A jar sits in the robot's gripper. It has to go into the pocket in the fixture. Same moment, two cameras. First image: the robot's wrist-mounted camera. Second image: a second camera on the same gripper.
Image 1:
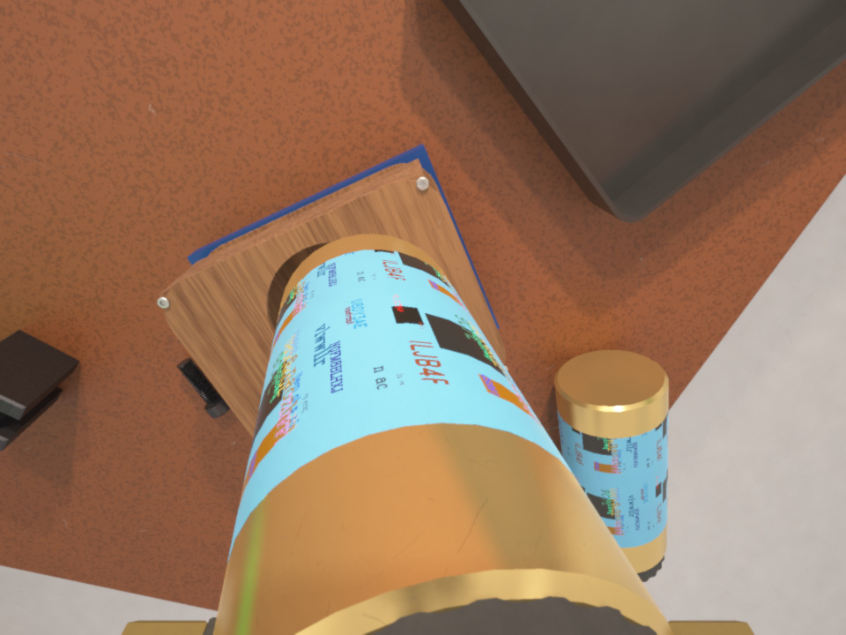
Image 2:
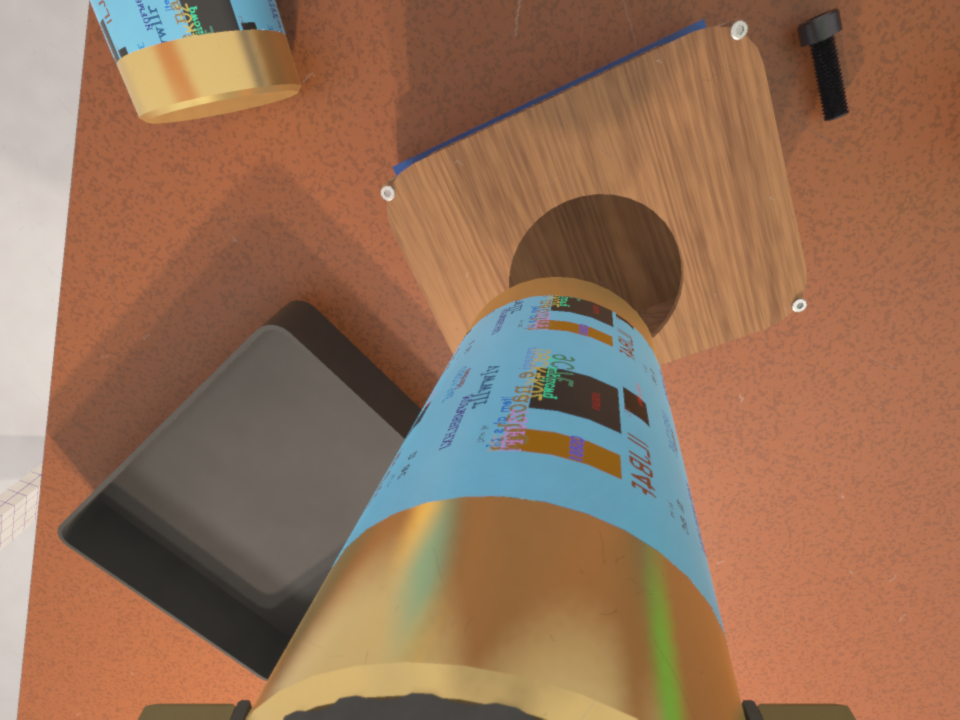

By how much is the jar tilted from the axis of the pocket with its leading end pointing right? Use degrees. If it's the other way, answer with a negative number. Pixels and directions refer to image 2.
7

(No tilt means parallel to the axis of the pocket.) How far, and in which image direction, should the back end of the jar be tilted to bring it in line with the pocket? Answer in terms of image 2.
7° to the right

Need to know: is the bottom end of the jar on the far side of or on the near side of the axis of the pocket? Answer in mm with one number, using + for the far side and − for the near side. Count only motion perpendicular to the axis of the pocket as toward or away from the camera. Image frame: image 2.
11.2

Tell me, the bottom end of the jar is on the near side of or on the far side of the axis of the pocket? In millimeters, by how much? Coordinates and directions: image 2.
Far side, 11.2 mm

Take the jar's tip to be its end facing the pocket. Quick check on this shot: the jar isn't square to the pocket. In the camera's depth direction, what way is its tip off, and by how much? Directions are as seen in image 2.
Away from the camera, 2°

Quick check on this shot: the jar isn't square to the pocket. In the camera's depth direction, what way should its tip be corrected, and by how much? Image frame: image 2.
Toward the camera, 2°

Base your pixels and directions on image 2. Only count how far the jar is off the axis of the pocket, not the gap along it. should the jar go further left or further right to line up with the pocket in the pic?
further right
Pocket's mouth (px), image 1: x=340, y=312
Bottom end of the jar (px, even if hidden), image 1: x=369, y=316
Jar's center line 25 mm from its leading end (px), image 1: x=375, y=347
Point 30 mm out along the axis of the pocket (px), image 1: x=332, y=341
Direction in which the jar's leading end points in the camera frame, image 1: [-0.18, -0.42, 0.89]
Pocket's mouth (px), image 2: x=595, y=283
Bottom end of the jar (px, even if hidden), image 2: x=556, y=369
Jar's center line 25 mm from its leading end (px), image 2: x=551, y=404
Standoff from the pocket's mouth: 44.2 mm
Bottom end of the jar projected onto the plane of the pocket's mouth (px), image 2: x=550, y=323
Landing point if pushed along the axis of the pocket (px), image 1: x=374, y=277
